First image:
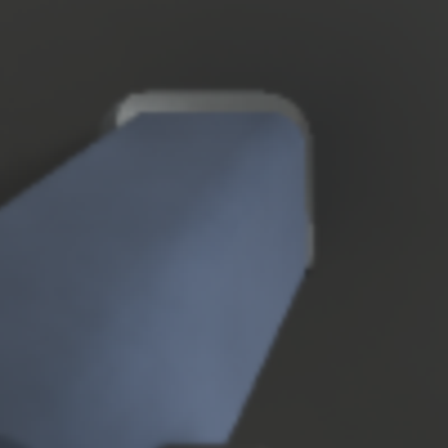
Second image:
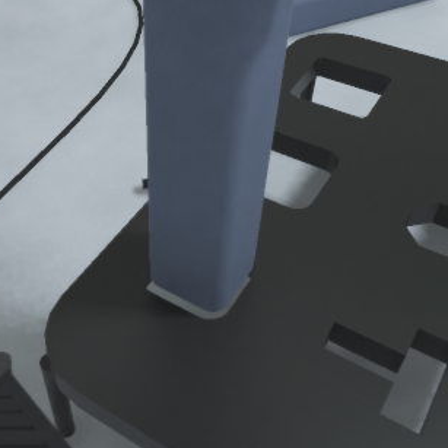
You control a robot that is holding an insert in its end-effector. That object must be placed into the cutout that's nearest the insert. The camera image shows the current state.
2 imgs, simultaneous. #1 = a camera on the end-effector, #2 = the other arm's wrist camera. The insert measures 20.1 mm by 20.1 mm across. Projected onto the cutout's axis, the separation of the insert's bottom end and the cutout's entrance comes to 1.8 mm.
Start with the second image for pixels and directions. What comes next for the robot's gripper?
It's lined up and straight, so guide it straight in.
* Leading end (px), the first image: [212, 203]
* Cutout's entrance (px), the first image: [206, 197]
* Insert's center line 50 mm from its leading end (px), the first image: [103, 335]
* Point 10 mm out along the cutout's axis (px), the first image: [189, 216]
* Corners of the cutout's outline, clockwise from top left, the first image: [97, 92], [310, 92], [313, 300], [104, 300]
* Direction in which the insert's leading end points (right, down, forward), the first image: [0.00, -0.13, 0.99]
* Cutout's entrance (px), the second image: [199, 271]
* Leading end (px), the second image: [202, 269]
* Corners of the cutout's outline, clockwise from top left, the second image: [183, 224], [263, 260], [217, 326], [134, 283]
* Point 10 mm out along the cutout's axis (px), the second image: [200, 244]
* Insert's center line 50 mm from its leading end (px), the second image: [212, 100]
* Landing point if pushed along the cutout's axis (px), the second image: [201, 274]
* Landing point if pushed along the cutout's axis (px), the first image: [214, 200]

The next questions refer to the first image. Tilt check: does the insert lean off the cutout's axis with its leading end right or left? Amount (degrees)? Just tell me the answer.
Left, 0.1°
